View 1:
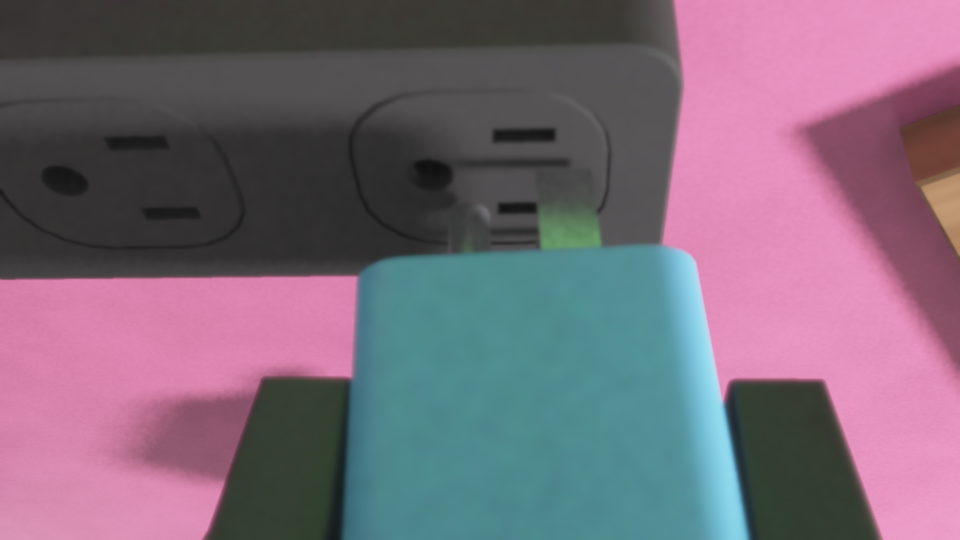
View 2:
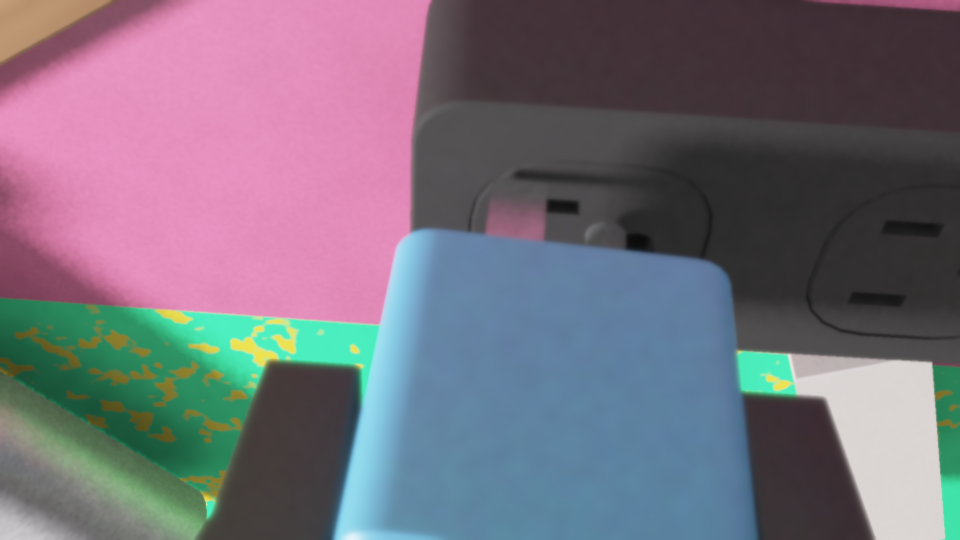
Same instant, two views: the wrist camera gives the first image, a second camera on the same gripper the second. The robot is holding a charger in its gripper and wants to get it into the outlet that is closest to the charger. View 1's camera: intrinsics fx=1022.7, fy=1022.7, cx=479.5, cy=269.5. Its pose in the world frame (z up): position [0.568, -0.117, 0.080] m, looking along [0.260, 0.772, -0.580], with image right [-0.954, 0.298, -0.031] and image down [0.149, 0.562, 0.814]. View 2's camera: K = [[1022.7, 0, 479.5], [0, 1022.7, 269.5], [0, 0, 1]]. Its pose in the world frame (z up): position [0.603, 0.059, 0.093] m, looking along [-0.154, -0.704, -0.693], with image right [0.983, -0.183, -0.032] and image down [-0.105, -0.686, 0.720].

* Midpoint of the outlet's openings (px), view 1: (480, 174)
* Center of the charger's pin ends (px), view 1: (518, 209)
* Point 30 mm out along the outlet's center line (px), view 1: (471, 405)
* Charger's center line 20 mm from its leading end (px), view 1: (528, 355)
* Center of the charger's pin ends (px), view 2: (557, 227)
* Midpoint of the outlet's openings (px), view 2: (586, 246)
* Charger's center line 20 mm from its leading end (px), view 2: (549, 356)
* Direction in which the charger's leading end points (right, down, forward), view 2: [0.09, -0.72, 0.69]
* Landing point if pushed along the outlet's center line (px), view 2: (556, 217)
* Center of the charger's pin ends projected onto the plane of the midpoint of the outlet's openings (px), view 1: (518, 198)
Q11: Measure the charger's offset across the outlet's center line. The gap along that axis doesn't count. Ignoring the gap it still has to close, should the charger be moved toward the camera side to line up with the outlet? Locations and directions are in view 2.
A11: No
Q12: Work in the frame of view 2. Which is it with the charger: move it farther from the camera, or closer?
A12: Move it farther from the camera, 5.1 mm.
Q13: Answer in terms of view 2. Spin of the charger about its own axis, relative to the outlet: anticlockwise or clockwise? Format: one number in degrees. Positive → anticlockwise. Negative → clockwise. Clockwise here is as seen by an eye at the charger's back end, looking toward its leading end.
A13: -1
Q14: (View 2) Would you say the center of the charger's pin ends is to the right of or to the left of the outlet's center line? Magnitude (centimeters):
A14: 0.35 cm left
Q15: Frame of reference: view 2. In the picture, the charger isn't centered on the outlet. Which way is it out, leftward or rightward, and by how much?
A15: Leftward, 3.5 mm
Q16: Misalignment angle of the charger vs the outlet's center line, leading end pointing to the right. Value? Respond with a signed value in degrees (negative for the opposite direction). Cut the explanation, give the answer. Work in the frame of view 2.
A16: 3
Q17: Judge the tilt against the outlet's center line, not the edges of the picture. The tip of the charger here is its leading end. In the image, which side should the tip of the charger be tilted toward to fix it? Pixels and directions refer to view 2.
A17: Left
